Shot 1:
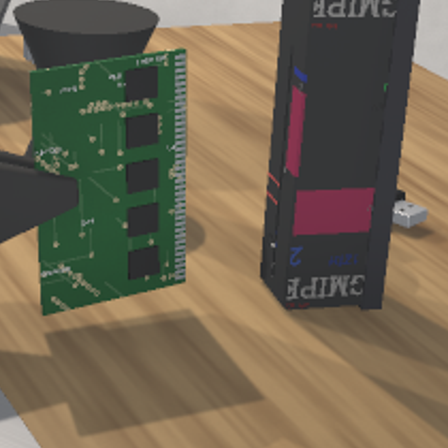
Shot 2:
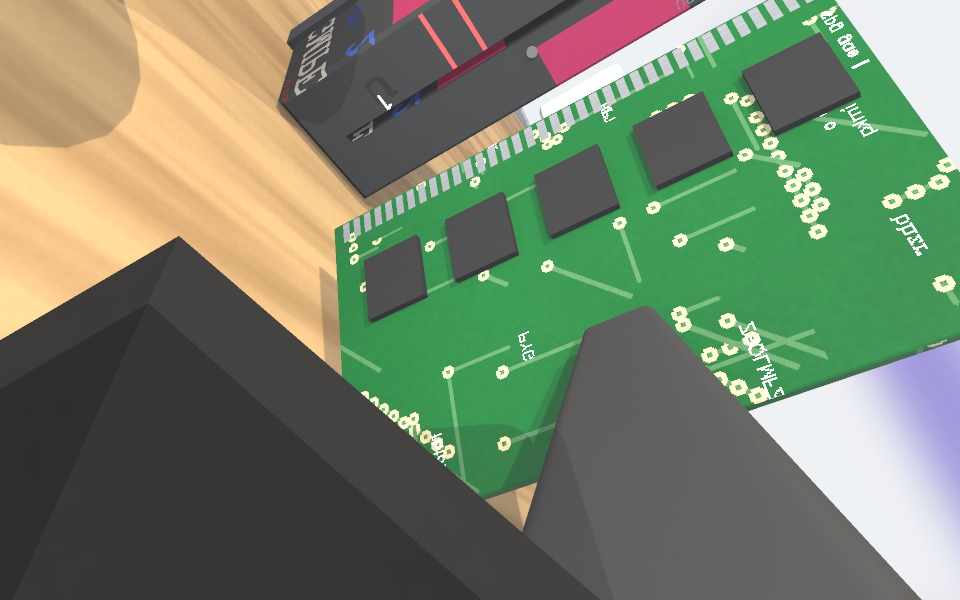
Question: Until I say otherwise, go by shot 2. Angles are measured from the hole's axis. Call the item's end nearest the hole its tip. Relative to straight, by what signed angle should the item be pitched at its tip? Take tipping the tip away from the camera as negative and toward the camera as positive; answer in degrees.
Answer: -15°
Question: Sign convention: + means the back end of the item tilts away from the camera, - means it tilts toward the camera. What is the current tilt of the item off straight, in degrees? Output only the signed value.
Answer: +15
